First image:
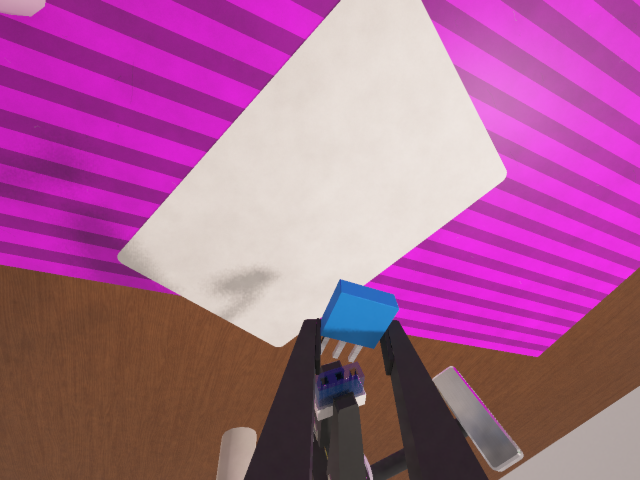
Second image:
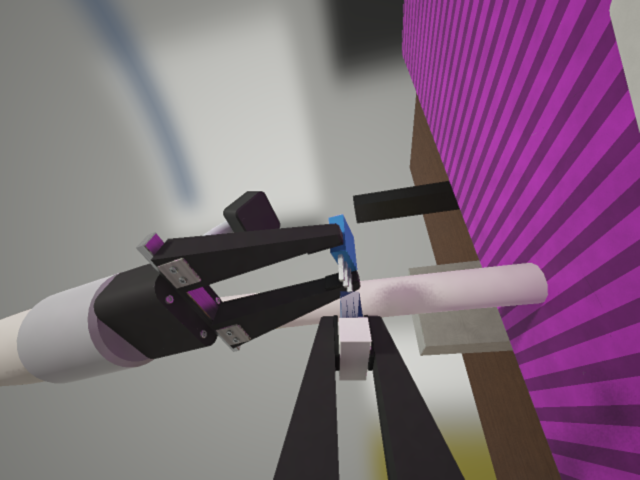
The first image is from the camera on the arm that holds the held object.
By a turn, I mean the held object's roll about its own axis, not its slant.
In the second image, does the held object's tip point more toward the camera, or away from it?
toward
